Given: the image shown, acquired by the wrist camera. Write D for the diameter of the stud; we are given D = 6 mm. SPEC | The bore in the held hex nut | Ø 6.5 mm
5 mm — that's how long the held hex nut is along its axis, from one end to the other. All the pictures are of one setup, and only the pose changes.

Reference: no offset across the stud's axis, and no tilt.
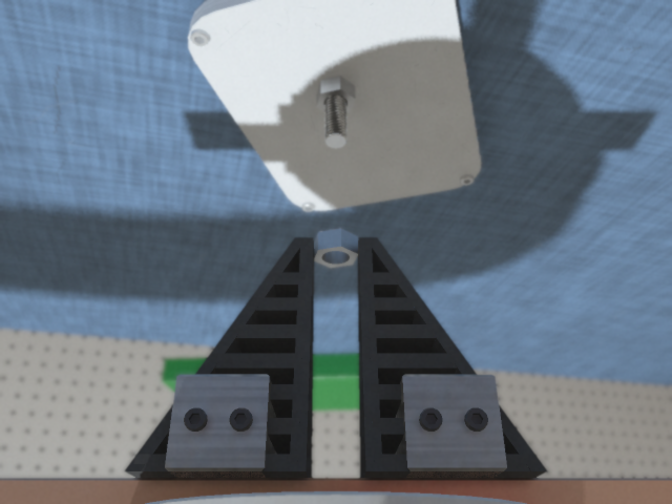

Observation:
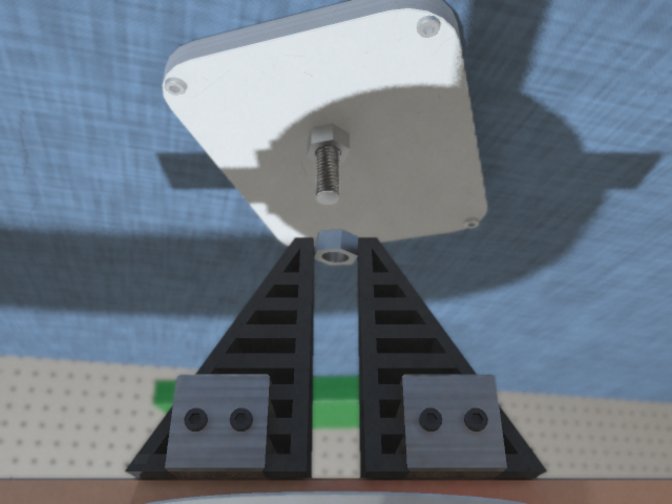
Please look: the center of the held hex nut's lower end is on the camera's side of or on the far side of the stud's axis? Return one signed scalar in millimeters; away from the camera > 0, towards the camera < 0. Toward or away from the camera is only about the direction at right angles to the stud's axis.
5.1
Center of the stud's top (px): (327, 198)

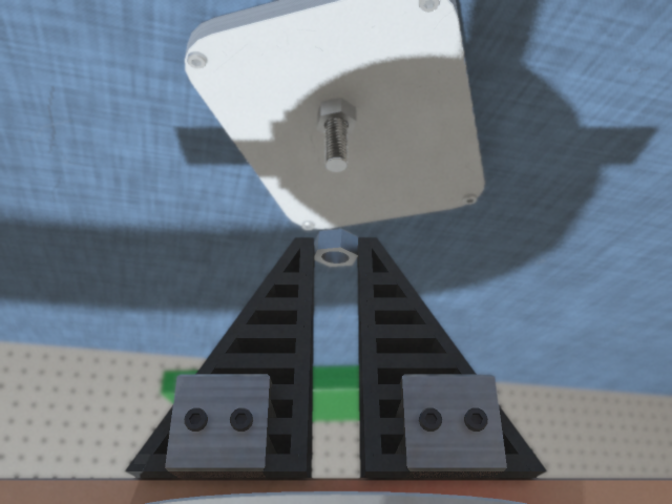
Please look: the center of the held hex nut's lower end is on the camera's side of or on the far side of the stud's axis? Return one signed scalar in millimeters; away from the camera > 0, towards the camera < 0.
0.0
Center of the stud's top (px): (336, 165)

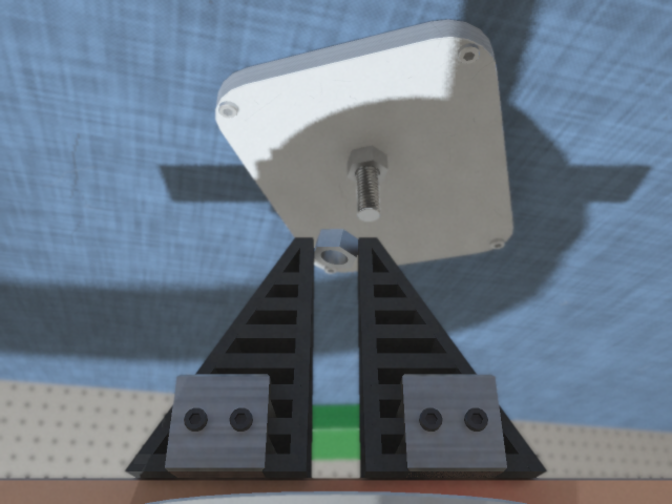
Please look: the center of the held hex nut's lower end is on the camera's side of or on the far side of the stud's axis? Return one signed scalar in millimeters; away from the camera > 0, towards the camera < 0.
-2.7
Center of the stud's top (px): (368, 215)

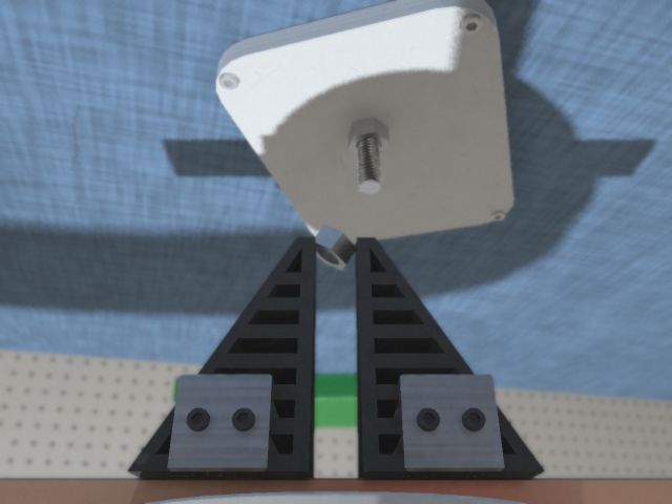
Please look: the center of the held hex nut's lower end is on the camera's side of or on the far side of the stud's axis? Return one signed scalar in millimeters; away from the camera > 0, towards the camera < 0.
-0.6
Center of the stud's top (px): (370, 187)

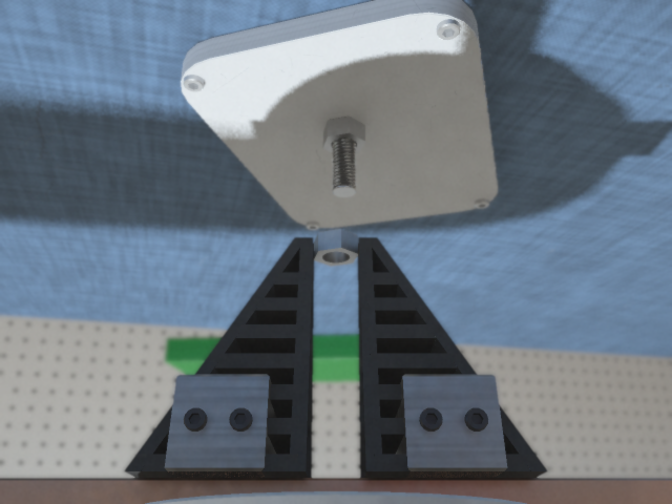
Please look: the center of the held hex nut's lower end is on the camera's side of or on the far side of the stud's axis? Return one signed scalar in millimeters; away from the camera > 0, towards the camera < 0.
2.2
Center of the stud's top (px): (344, 192)

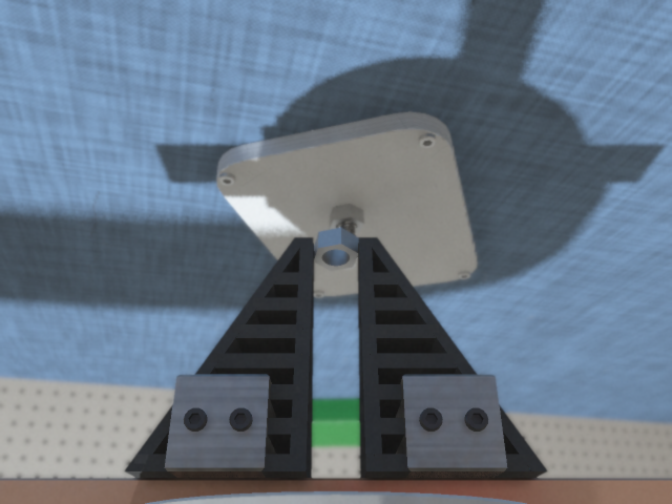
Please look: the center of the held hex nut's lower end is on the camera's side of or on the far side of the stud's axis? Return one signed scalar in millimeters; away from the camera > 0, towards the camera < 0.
-32.6
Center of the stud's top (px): (347, 265)

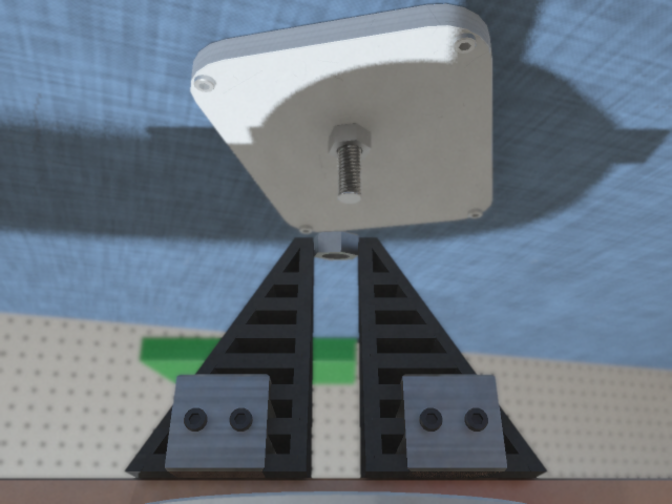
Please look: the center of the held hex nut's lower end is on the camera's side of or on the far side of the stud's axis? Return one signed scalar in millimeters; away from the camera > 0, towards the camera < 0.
0.5
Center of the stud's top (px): (349, 198)
